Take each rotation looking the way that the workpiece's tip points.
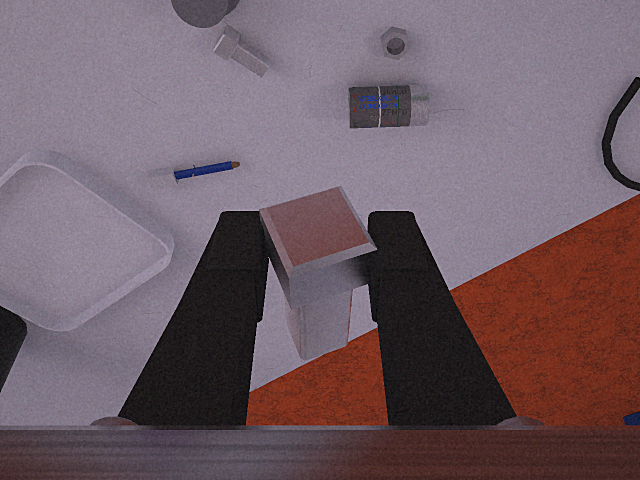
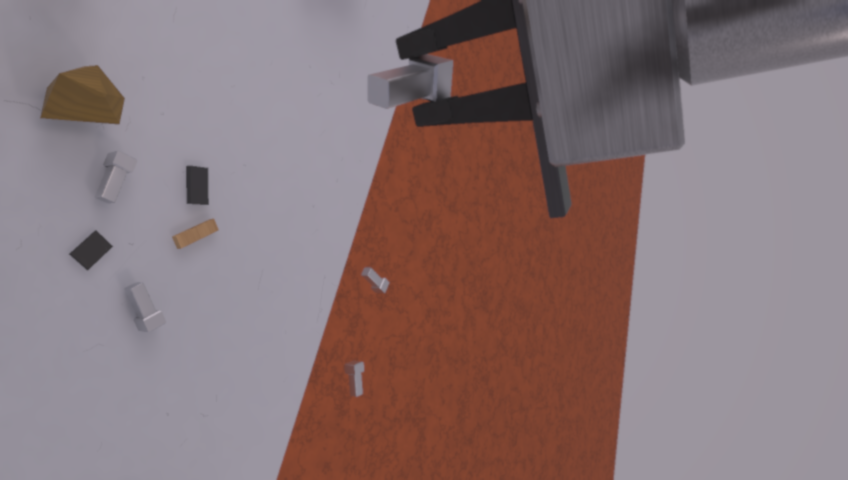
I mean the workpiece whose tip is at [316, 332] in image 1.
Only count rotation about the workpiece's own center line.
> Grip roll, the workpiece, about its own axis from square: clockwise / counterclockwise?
counterclockwise
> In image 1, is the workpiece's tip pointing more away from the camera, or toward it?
away
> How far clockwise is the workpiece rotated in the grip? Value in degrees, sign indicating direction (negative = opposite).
-21.5
